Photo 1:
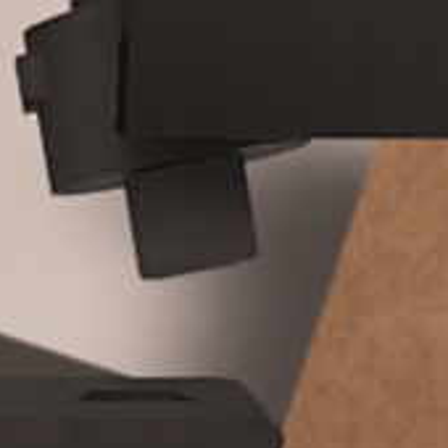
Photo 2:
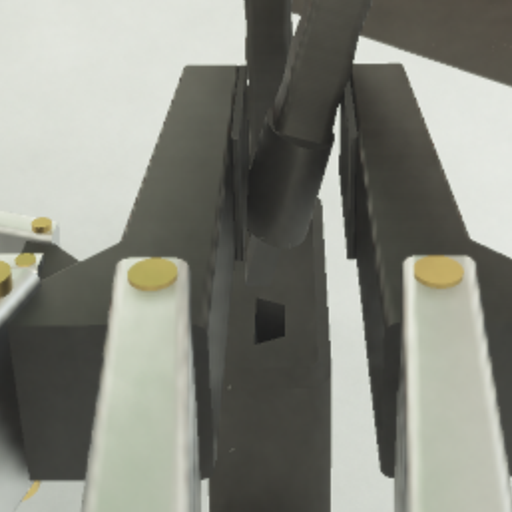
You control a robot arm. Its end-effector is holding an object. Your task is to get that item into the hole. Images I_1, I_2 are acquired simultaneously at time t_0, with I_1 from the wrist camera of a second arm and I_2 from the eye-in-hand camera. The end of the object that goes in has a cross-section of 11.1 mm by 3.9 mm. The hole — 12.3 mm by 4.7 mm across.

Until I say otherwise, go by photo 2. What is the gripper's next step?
Swing the object's tail end 17° left and 11° toward the camera, pivoting on its tip. Shift the object 1.8 mm right and 5.0 mm away from the camera. Then slide it straight in.
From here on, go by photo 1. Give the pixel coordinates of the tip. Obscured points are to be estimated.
[196, 271]
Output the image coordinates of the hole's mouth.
[133, 395]
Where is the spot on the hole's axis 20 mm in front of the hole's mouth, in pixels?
[144, 179]
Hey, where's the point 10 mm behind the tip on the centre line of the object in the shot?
[178, 160]
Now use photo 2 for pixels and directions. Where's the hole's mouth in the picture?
[269, 320]
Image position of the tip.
[257, 273]
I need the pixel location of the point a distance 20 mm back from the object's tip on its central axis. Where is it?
[293, 148]
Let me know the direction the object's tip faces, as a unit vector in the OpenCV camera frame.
[-0.27, 0.94, 0.20]
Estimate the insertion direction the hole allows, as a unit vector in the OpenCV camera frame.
[0.01, 0.92, 0.39]
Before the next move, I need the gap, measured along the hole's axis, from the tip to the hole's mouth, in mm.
12.1
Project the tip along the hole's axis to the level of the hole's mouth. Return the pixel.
[259, 340]
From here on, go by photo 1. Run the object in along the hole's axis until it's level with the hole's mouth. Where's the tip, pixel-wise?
[187, 399]
